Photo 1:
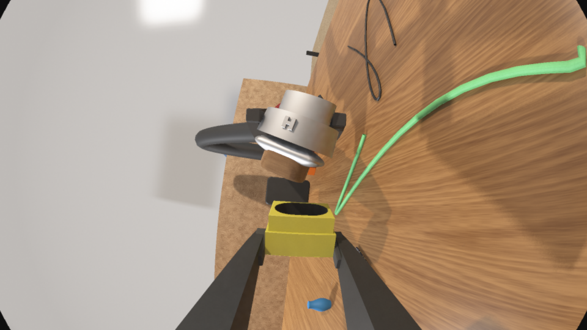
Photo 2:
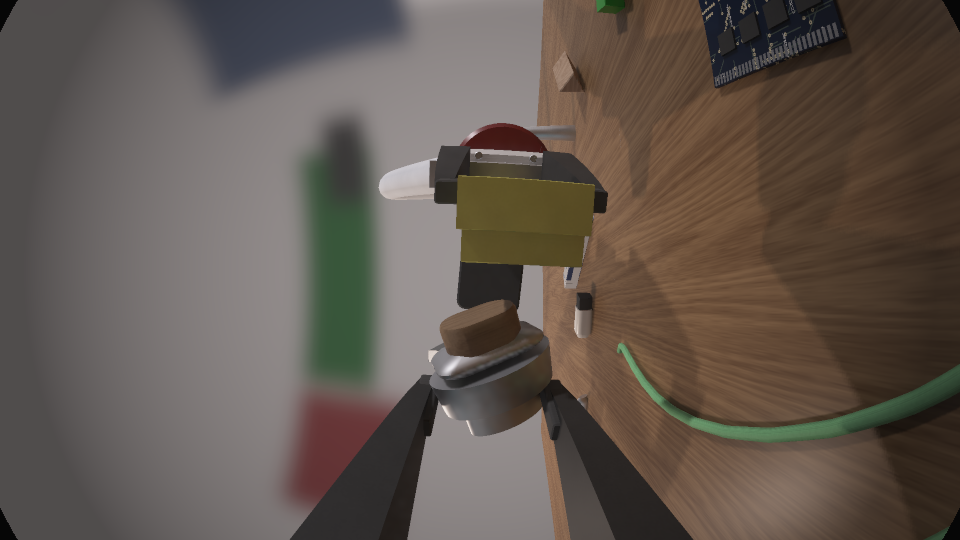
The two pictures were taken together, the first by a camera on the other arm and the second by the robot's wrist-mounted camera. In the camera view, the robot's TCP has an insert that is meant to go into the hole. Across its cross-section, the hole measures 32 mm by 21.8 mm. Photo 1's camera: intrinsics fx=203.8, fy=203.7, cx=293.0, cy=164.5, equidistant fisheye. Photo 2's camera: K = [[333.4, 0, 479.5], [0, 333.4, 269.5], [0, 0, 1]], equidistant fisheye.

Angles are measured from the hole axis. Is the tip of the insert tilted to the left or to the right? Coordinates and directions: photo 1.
The tip is tilted to the left.

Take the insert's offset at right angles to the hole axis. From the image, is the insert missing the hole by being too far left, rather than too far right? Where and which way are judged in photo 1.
Yes

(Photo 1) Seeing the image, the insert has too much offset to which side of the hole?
The left

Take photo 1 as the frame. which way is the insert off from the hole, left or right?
left
